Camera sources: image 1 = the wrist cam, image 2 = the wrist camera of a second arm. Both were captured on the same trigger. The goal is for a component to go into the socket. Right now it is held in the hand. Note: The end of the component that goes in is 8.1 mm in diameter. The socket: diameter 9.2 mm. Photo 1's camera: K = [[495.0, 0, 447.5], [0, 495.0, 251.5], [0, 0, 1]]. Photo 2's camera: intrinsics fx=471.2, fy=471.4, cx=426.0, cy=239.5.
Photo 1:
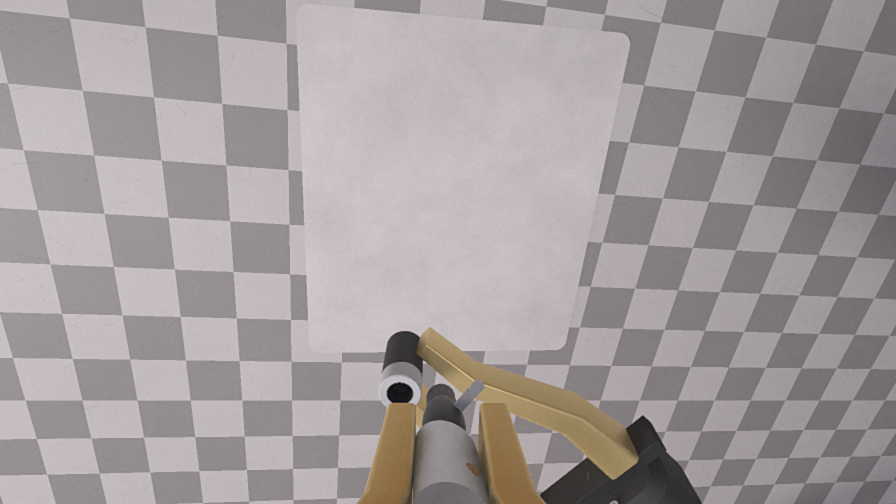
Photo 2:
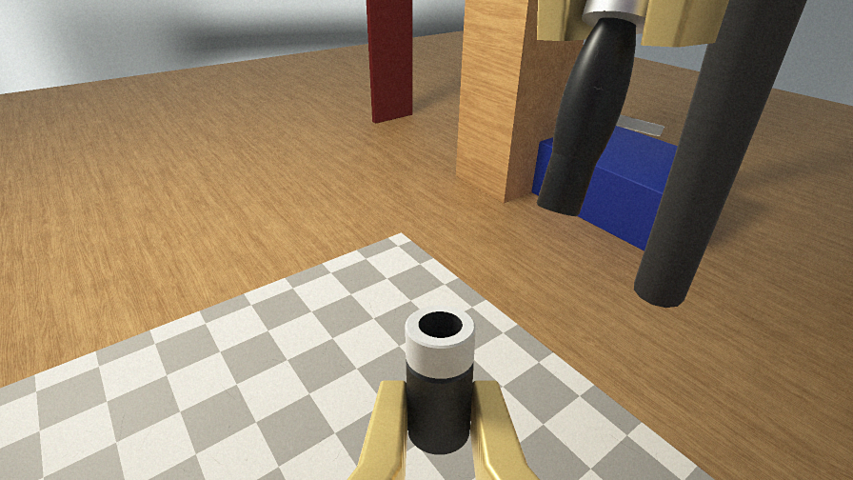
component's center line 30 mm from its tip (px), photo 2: (611, 42)
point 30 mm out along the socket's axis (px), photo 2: (442, 186)
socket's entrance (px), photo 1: (399, 393)

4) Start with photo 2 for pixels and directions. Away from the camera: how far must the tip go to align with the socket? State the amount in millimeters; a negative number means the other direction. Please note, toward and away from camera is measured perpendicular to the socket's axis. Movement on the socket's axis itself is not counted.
-5
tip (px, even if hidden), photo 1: (440, 397)
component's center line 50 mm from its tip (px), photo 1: (450, 493)
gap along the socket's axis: 25 mm
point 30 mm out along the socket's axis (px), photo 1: (392, 459)
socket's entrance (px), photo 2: (440, 324)
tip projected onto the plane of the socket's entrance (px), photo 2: (542, 319)
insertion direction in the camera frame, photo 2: [0.00, 0.90, 0.44]

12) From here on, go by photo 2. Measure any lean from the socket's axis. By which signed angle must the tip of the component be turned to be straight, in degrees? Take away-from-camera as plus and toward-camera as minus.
+13°

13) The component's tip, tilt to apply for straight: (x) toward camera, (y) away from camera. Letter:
y
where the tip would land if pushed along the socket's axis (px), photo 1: (440, 350)
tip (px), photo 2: (557, 209)

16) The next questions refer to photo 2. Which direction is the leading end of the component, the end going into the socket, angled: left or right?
left

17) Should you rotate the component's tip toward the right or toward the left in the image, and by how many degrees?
Toward the right, 12°
